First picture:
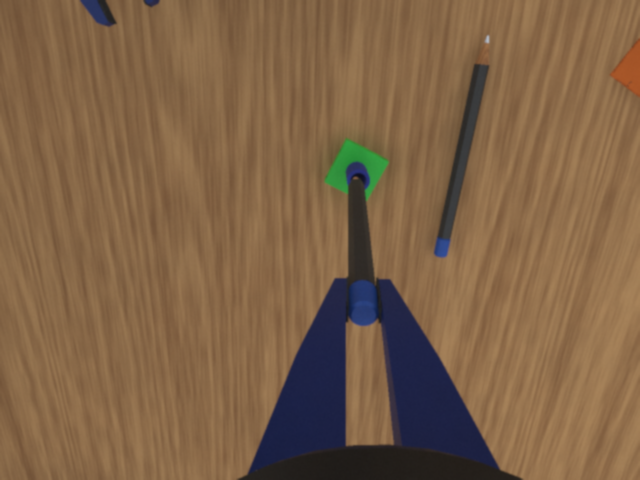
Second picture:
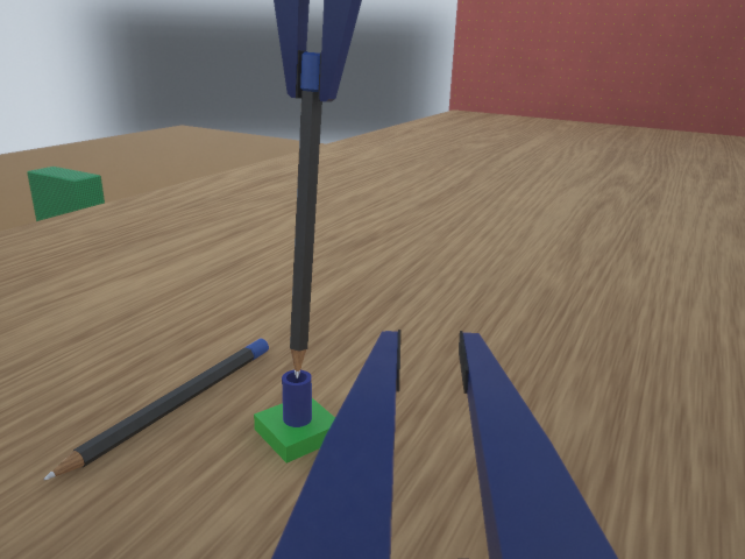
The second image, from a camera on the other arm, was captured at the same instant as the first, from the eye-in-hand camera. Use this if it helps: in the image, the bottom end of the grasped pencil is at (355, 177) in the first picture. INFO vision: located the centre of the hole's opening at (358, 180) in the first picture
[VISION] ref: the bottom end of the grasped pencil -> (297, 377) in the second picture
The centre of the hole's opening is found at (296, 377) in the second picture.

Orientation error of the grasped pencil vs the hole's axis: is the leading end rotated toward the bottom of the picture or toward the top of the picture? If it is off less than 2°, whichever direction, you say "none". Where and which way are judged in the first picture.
Up
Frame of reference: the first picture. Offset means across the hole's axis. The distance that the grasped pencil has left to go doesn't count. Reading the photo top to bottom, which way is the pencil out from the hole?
Toward the top
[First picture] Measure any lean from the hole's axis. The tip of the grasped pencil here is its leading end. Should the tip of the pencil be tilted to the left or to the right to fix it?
The tip should be tilted to the left.
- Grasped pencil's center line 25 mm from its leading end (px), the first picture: (356, 190)
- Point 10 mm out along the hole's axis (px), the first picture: (359, 185)
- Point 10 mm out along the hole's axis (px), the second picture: (296, 359)
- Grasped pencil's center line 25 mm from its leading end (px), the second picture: (299, 329)
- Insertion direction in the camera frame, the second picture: [-0.03, 0.92, 0.38]
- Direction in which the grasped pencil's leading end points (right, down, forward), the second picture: [-0.09, 0.94, 0.34]
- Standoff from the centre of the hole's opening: 2.0 mm
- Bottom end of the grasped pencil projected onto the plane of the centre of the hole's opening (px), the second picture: (297, 381)
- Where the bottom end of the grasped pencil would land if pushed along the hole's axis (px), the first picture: (355, 176)
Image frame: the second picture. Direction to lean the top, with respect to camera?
Toward the camera.
